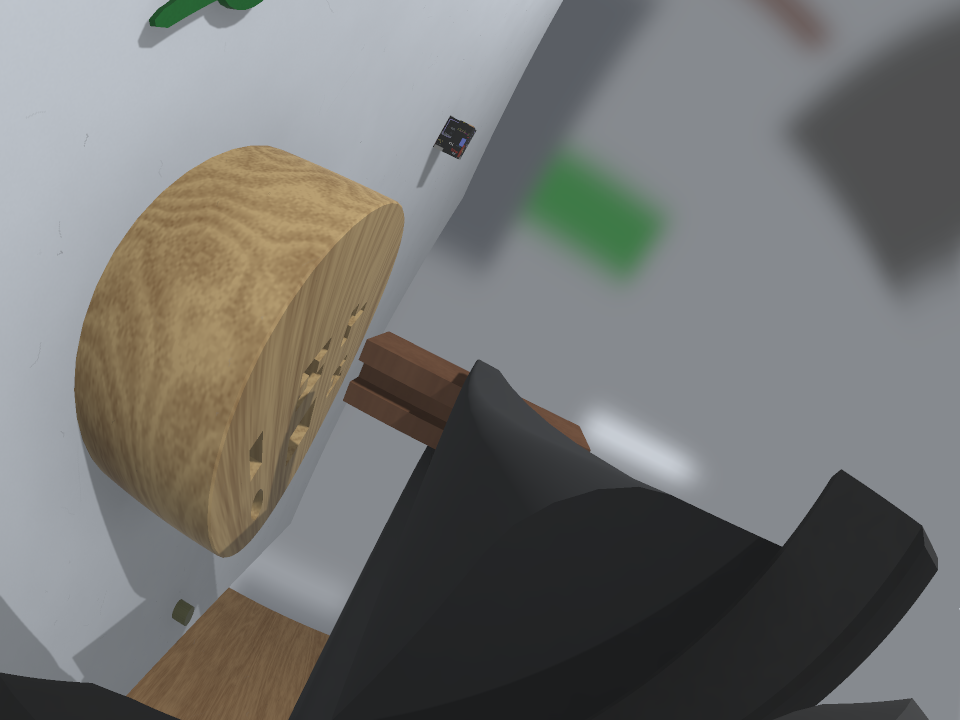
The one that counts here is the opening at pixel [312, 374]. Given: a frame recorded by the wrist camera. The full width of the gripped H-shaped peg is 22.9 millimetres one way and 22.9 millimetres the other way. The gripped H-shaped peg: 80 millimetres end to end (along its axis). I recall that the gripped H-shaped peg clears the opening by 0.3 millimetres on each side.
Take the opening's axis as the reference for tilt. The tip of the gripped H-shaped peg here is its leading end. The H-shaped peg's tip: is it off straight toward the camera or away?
Away, by 9°.

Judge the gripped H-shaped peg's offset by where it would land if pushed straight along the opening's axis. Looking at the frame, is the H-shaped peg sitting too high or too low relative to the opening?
Too high

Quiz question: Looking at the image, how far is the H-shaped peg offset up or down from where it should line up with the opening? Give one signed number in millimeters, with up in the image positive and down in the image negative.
+12.7 mm

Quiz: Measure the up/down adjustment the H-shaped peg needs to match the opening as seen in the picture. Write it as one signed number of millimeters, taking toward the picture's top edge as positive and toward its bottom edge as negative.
-12.7 mm

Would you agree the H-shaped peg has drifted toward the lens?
Yes
